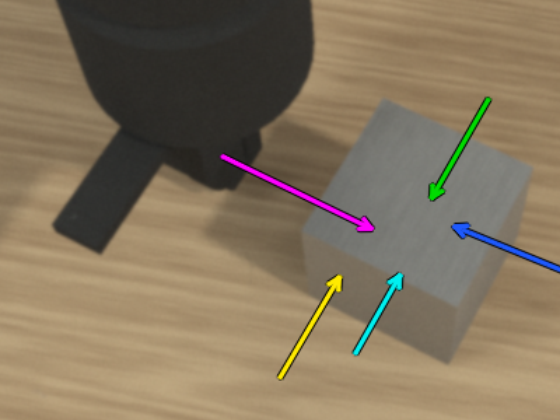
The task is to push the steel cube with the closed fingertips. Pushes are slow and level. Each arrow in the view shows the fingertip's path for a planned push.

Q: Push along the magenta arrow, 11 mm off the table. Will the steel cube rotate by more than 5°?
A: No
